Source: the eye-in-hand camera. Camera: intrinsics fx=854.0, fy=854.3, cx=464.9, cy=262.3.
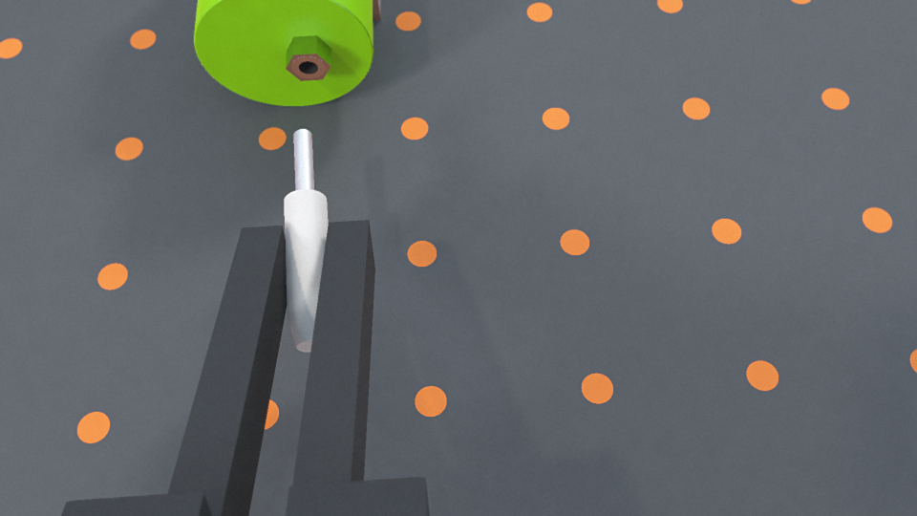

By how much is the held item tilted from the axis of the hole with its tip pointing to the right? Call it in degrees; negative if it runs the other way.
-3
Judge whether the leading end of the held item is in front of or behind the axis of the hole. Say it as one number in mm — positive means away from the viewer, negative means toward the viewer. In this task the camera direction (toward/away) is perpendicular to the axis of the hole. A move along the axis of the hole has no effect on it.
-4.5
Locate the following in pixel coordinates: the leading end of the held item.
(302, 132)
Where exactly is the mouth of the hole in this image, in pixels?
(308, 67)
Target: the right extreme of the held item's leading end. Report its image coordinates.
(309, 132)
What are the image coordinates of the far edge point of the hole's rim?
(308, 73)
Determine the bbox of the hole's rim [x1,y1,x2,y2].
[298, 61, 318, 73]
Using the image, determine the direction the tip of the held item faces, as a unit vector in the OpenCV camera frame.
[-0.12, -0.88, 0.46]
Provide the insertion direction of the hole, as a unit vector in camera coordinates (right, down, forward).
[-0.06, -0.89, 0.46]
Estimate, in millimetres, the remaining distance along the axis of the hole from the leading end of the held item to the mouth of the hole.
22.5 mm
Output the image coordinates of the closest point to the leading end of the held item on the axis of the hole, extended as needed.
(306, 144)
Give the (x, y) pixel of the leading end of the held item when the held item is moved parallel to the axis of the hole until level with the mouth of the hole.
(304, 54)
